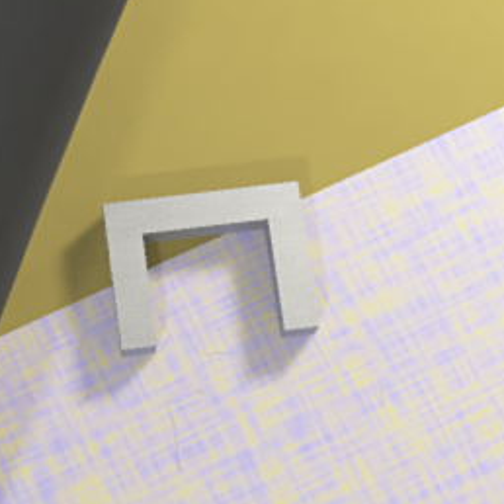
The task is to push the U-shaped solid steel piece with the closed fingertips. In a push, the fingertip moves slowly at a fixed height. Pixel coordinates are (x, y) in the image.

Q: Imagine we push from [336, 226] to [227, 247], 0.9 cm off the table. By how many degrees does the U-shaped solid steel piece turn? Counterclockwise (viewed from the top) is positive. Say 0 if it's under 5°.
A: 0
